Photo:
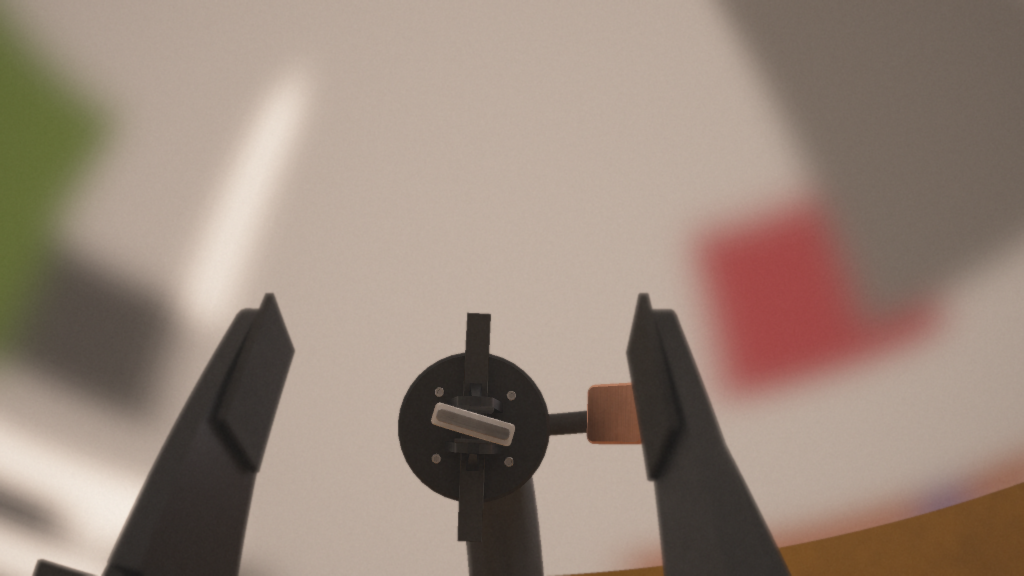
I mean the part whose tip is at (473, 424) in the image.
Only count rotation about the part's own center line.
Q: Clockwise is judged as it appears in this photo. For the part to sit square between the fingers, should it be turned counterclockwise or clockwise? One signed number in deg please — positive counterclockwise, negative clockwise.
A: 14.1
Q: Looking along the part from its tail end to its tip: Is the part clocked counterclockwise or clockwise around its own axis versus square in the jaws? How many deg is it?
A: Counterclockwise, 14.1 degrees
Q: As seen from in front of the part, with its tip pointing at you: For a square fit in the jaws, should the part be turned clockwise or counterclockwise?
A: Counterclockwise
